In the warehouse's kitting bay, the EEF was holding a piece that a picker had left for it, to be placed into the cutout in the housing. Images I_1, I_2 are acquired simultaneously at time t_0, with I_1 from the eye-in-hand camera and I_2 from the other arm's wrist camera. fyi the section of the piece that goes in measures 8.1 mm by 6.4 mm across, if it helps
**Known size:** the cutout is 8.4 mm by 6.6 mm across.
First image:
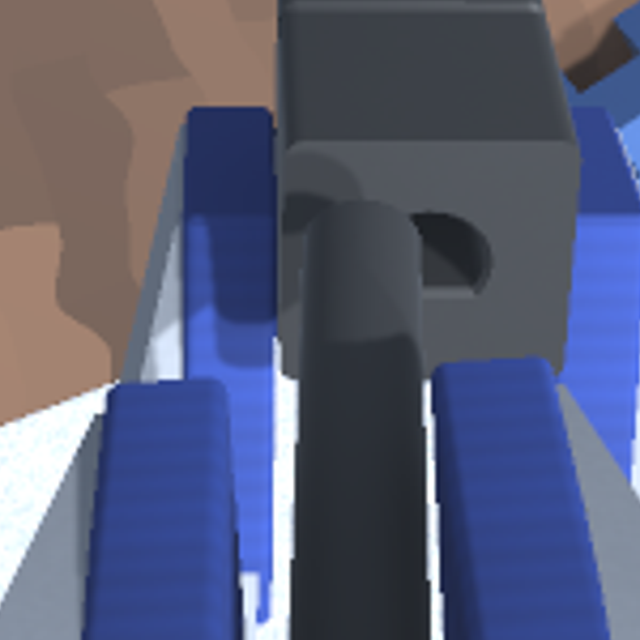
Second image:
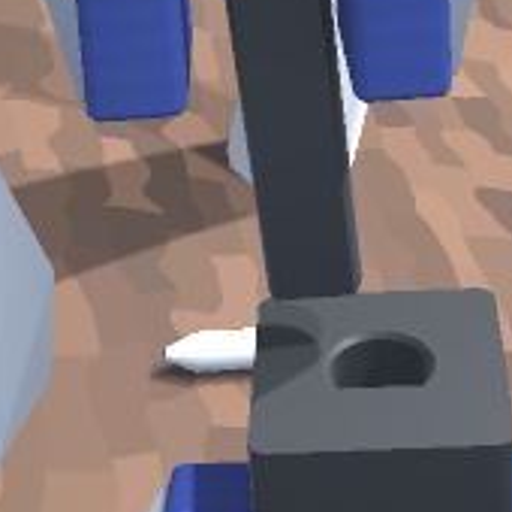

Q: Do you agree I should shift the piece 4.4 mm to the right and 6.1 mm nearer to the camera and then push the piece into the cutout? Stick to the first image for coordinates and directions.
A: No. That move goes the wrong way. Swing the piece's back end 4.0 degrees to the right and 6.3 degrees nearer to the camera, pivoting on its tip. Move the piece 4.4 mm to the right and 6.1 mm further from the camera. Then slide it straight in.
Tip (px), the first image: (361, 242)
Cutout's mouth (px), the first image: (427, 264)
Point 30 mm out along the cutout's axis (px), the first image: (469, 581)
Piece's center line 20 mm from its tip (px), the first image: (360, 474)
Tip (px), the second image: (315, 281)
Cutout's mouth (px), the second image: (379, 364)
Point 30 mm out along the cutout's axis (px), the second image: (367, 36)
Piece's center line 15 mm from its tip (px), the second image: (296, 136)
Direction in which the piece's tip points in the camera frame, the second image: [0.08, 0.87, 0.49]
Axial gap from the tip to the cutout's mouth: 4.7 mm
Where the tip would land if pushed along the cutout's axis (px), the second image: (317, 327)
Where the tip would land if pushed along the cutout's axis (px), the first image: (357, 201)
